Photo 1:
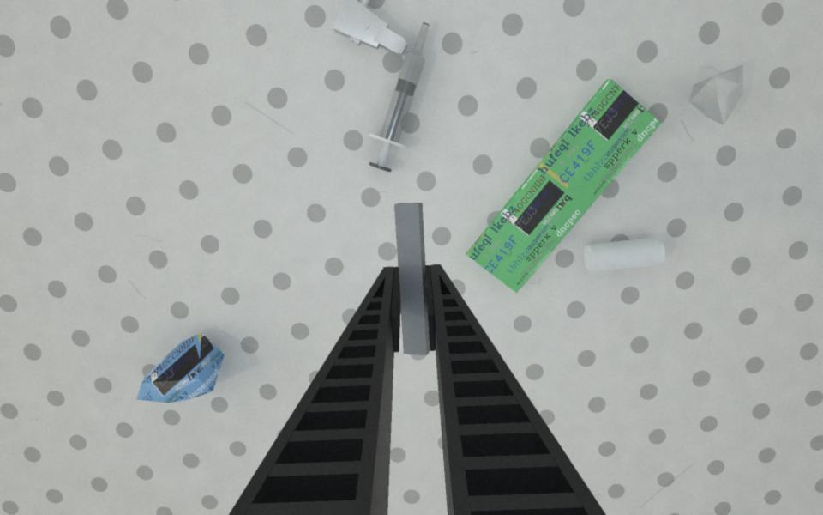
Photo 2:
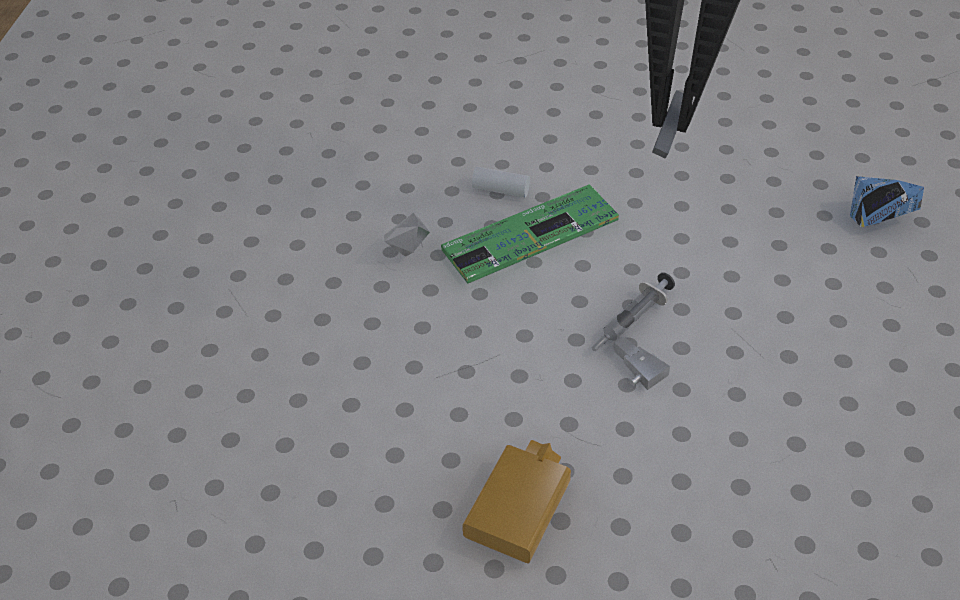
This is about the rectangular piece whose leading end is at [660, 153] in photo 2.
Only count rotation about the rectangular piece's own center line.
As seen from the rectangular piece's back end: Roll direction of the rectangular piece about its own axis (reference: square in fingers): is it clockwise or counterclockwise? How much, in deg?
Counterclockwise, 18°

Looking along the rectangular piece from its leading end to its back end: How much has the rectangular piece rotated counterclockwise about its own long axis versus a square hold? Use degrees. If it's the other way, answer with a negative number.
-18

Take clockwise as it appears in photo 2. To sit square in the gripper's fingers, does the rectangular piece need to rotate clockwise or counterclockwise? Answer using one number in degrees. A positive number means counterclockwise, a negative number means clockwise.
18

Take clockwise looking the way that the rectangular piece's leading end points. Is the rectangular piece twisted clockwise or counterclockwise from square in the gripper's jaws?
Counterclockwise
